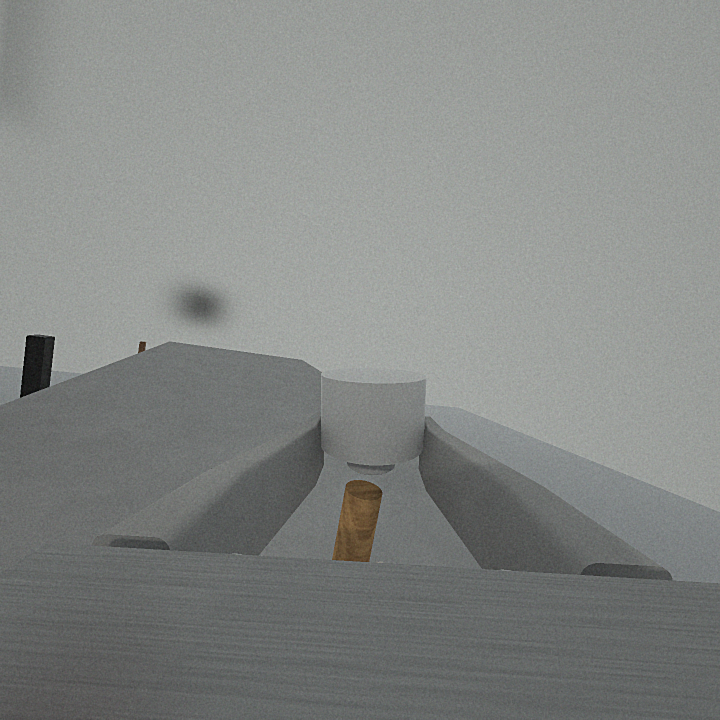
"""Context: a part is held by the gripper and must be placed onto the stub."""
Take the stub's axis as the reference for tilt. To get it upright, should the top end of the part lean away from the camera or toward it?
away
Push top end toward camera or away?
away
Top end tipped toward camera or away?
toward
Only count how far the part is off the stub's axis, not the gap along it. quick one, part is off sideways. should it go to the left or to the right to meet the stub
to the left
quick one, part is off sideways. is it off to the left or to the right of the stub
to the right
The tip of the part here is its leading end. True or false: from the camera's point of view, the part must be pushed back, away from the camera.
False
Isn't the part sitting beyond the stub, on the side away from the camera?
Yes
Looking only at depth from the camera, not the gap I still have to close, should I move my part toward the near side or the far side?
Toward the near side.
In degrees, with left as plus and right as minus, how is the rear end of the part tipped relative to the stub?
+9°
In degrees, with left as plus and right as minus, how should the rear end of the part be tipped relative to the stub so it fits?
-9°
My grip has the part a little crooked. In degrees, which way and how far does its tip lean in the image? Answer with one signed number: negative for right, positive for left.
-9°
